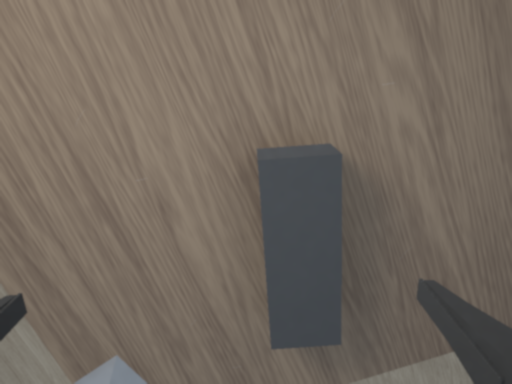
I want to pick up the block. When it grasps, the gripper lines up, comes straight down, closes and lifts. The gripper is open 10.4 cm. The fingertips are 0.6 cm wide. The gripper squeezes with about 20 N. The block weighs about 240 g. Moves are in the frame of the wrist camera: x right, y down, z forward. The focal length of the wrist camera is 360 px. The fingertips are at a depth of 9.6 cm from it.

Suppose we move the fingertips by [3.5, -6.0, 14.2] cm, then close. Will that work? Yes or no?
No
